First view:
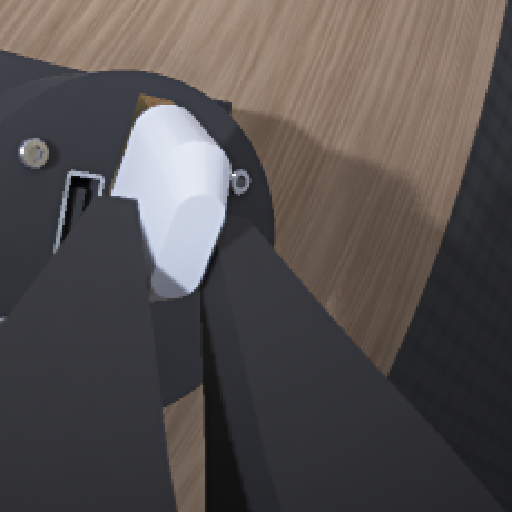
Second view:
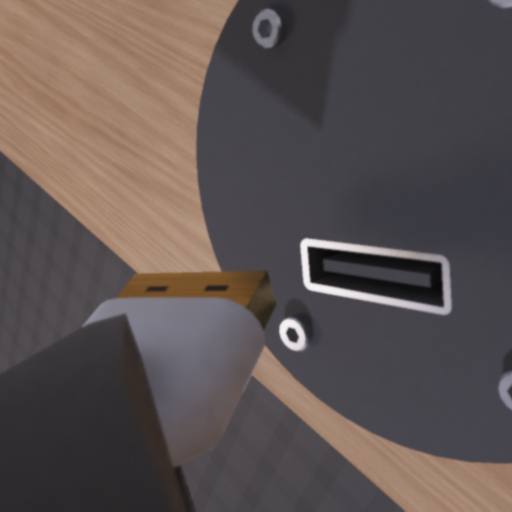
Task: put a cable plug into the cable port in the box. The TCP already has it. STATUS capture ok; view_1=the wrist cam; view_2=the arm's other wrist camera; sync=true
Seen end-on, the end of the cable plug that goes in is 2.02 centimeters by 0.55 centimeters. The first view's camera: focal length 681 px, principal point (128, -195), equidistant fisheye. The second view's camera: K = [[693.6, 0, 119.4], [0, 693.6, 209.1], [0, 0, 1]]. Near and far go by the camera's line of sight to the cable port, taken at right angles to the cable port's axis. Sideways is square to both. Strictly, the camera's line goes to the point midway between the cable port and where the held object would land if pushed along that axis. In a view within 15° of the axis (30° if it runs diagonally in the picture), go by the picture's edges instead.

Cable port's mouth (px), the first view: (76, 231)
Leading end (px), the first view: (137, 154)
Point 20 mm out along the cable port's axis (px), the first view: (137, 251)
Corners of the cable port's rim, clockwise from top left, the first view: (71, 174), (100, 179), (82, 286), (52, 284)
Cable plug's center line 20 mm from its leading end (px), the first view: (166, 208)
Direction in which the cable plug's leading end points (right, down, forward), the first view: [-0.17, 0.12, 0.98]
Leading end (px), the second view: (203, 287)
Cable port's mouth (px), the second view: (369, 273)
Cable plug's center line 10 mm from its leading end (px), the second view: (174, 330)
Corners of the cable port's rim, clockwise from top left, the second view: (306, 244), (442, 261), (444, 308), (309, 283)
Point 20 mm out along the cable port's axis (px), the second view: (268, 316)
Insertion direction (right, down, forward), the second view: [0.80, -0.20, 0.57]
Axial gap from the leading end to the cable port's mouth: 16.0 mm
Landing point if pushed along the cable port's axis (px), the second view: (280, 260)
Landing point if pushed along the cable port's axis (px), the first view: (90, 149)

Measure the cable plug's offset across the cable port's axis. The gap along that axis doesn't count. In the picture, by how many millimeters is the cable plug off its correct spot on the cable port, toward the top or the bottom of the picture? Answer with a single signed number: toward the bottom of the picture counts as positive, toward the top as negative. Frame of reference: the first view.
-15.5 mm

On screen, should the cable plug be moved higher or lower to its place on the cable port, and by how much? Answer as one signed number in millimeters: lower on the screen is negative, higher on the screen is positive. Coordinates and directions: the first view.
-15.5 mm

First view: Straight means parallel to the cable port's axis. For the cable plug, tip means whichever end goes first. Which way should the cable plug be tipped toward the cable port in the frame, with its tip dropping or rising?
dropping

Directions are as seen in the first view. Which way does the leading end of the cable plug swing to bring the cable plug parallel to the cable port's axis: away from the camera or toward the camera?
Toward

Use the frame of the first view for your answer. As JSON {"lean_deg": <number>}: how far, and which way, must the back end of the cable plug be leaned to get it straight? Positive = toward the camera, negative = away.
{"lean_deg": -15}

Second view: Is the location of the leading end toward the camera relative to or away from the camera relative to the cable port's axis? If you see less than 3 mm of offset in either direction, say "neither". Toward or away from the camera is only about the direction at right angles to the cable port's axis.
Away
